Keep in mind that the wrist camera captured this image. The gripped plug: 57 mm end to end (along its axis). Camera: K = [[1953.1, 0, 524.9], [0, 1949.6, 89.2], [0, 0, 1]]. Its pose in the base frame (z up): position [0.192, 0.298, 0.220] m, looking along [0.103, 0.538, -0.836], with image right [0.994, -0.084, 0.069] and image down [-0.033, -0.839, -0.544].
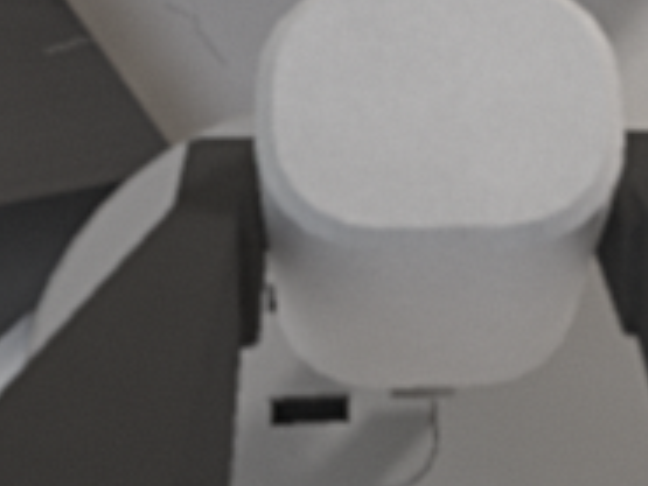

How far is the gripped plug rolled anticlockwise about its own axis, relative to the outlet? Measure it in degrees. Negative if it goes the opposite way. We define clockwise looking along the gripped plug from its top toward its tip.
-1
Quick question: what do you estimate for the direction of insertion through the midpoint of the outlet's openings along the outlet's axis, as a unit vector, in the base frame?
[0.00, 0.00, -1.00]
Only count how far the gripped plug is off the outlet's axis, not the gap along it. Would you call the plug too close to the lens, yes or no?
No
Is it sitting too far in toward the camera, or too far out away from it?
Too far out away from it
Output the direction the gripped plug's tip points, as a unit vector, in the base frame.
[0.00, 0.15, -0.99]
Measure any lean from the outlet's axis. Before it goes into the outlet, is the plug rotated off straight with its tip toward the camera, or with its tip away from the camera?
It's rotated with its tip away from the camera.
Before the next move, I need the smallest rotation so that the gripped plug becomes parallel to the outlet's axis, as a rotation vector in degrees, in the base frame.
[-8, 0, 0]
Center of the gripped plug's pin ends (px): (420, 330)
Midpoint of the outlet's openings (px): (308, 352)
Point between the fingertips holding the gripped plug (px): (428, 185)
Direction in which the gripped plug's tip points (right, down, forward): [-0.08, 0.42, 0.91]
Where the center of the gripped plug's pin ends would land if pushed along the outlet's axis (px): (419, 342)
